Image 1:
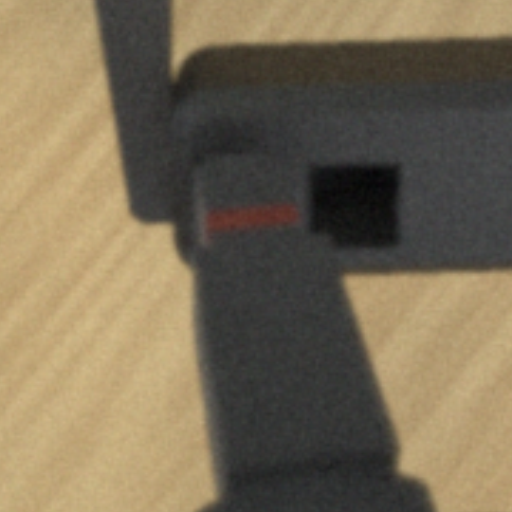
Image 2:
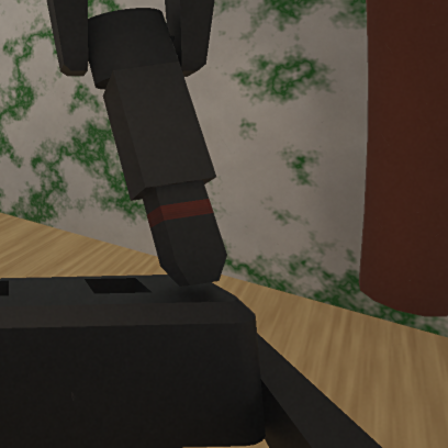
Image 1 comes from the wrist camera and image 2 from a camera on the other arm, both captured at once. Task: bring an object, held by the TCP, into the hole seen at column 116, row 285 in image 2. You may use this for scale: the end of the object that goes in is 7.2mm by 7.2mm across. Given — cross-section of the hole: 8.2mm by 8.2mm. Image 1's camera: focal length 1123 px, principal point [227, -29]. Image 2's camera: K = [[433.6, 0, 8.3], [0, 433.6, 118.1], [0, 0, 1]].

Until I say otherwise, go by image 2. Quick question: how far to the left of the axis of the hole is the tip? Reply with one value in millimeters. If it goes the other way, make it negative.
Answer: -11.5
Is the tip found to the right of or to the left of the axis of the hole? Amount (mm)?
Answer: 11.5 mm right
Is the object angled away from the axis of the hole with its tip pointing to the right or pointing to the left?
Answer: Right
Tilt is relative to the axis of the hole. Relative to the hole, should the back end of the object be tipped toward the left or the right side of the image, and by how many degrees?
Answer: Toward the right side, 11.7 degrees
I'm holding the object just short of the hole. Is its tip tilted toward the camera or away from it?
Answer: Toward the camera.
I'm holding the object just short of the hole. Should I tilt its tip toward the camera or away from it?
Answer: Away from the camera.
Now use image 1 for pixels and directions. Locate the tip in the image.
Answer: [233, 173]
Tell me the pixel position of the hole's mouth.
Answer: [354, 206]
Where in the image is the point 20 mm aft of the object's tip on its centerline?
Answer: [274, 348]
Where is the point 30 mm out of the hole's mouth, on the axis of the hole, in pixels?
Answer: [414, 404]
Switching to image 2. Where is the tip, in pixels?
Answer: [198, 283]
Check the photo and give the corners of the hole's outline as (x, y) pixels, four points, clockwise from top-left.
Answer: [84, 278], [135, 277], [152, 292], [94, 293]
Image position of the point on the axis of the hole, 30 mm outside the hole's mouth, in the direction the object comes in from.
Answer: [106, 88]
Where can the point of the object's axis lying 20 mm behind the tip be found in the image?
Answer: [159, 150]
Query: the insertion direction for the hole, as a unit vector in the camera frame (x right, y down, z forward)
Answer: [0.02, 0.99, -0.11]
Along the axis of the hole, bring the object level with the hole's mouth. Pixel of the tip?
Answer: [199, 291]
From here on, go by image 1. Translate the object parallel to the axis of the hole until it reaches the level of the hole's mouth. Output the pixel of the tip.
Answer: [233, 169]
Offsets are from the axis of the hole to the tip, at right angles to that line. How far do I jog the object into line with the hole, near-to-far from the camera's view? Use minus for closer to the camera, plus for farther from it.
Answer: +5.5 mm
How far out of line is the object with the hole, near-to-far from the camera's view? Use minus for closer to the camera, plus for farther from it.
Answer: -5.5 mm
